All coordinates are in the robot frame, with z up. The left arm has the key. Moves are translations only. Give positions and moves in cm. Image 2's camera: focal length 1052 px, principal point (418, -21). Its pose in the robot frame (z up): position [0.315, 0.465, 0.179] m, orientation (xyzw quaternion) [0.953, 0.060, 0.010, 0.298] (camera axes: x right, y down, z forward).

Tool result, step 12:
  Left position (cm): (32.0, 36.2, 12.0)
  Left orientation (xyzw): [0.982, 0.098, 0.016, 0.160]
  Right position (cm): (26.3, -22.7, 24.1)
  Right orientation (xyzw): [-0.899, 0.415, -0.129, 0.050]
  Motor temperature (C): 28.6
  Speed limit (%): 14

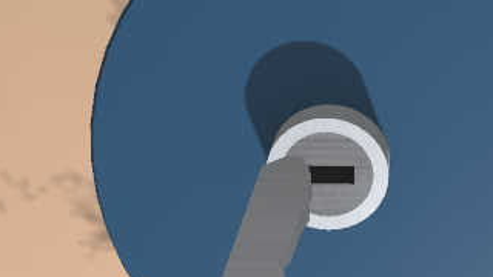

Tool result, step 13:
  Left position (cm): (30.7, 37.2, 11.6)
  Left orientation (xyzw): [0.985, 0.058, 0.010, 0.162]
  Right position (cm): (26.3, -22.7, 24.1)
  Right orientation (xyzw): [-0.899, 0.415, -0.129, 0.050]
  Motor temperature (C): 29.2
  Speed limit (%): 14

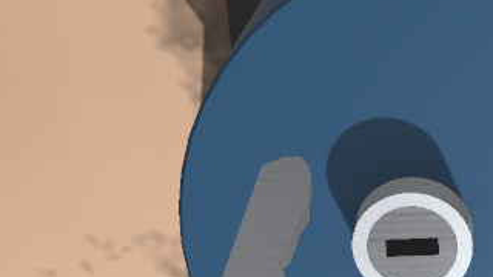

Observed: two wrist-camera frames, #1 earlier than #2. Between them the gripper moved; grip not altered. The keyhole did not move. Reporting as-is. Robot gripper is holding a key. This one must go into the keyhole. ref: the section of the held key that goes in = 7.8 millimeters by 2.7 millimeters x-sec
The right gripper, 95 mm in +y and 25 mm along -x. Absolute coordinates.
(23.8, -13.2, 24.1)

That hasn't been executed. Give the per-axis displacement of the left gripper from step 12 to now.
(-1.3, 1.0, -0.4)
